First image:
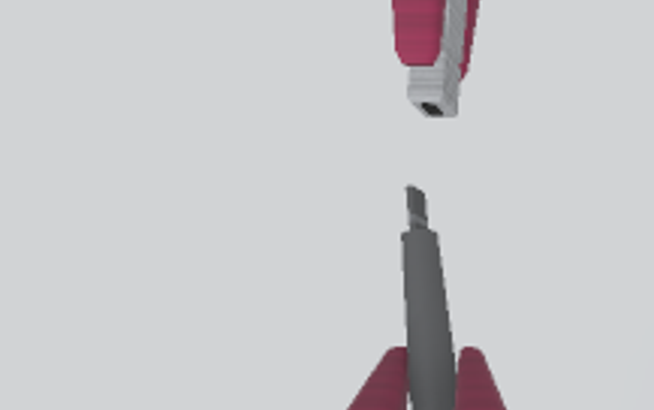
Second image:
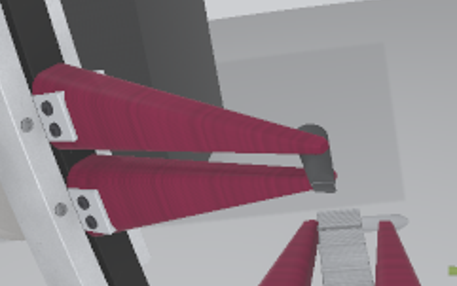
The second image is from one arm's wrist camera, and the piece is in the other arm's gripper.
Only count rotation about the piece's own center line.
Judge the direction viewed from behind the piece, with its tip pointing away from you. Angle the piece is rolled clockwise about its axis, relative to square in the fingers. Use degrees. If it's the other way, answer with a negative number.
-17
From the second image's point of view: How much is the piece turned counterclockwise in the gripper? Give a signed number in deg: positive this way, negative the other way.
-17
